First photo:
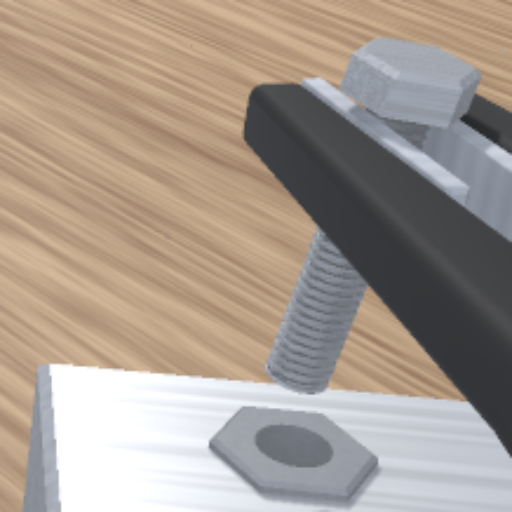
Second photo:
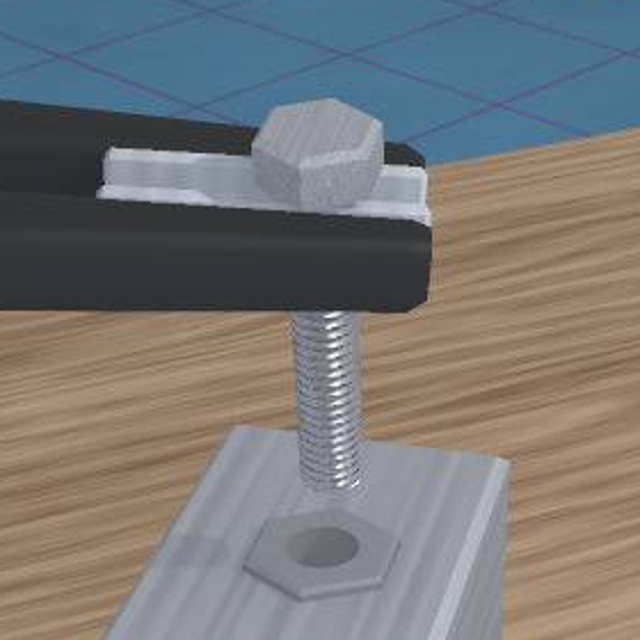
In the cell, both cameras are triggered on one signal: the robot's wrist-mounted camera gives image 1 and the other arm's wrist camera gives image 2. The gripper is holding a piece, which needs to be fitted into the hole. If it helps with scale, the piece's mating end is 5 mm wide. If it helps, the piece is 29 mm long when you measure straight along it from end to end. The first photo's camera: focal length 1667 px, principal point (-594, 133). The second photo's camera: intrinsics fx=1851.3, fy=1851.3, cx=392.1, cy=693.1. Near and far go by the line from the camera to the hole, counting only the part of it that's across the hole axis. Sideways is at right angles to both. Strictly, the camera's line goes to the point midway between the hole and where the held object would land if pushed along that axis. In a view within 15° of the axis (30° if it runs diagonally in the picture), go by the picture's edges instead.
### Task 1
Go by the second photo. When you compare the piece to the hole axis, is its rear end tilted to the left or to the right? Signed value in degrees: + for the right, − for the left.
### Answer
-1

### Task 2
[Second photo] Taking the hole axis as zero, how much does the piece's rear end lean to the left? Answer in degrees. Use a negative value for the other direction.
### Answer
1

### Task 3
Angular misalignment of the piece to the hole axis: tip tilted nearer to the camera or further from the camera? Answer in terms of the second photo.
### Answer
Further

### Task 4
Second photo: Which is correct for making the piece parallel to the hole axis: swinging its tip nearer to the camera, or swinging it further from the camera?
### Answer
Nearer

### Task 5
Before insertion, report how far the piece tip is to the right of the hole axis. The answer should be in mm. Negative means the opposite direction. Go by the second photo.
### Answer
0.9
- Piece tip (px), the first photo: (295, 377)
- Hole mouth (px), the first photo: (293, 445)
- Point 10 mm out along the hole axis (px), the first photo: (312, 346)
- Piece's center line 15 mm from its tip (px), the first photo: (354, 223)
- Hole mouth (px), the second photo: (322, 546)
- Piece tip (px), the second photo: (332, 474)
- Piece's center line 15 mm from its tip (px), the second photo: (325, 311)
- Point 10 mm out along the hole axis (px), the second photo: (319, 436)
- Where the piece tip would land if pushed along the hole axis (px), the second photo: (333, 543)
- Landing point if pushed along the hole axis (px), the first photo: (283, 439)

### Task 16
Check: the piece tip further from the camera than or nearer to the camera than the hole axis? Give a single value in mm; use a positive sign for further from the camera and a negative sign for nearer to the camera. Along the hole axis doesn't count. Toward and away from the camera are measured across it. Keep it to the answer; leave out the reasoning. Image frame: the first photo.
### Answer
0.6
